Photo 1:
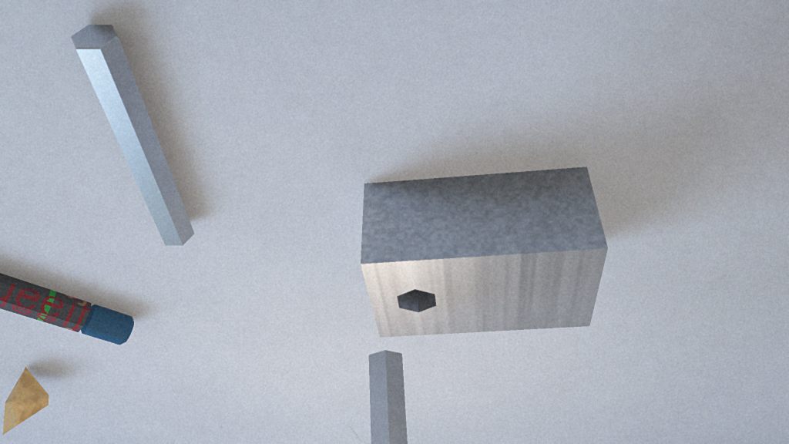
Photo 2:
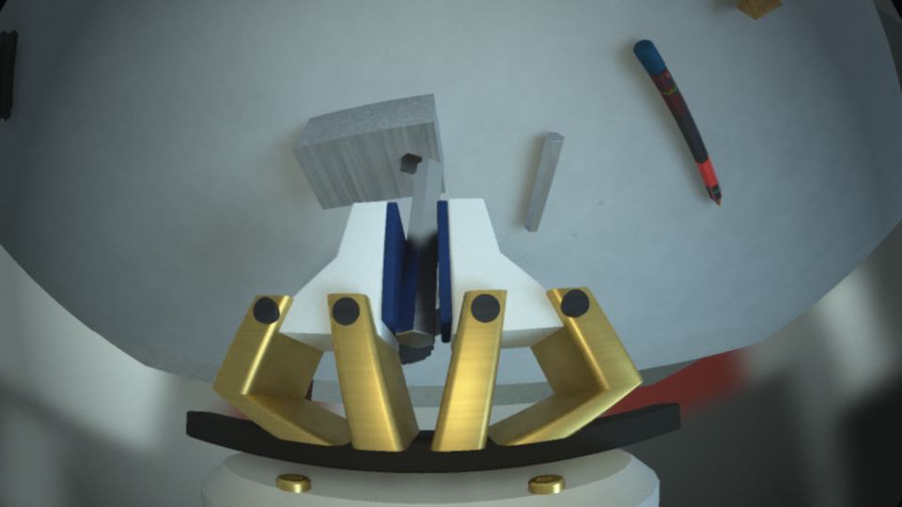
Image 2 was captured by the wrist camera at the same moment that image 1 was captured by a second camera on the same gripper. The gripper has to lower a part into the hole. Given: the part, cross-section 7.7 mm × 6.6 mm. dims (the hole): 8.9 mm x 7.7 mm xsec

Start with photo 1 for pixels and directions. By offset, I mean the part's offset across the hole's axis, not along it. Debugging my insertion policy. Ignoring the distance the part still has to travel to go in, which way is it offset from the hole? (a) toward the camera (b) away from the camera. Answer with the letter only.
b

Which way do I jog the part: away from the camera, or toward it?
toward

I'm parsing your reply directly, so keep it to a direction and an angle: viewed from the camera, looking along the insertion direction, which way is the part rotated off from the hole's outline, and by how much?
clockwise 6°

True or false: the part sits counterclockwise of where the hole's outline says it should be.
False.

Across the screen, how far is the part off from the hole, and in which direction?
6 mm to the left

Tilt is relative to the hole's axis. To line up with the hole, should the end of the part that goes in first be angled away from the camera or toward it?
away

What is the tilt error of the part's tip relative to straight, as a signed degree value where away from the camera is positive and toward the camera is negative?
-3°

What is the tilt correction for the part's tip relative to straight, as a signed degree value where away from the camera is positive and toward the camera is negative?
+3°

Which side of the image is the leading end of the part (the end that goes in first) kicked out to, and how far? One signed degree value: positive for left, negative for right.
3°
